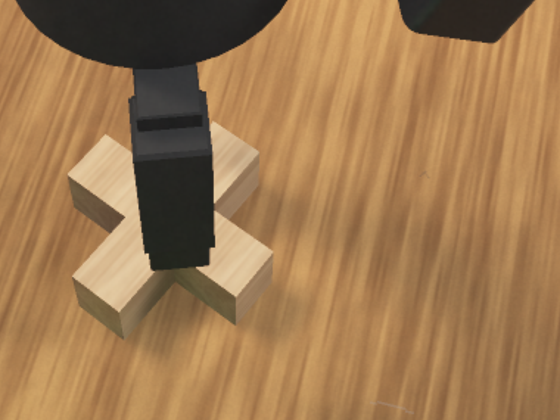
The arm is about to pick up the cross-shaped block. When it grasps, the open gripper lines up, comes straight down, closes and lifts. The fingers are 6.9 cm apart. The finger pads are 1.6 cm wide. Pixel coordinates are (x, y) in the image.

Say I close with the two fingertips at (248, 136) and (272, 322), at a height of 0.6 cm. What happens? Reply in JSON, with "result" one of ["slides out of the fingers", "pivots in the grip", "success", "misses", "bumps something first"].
{"result": "slides out of the fingers"}
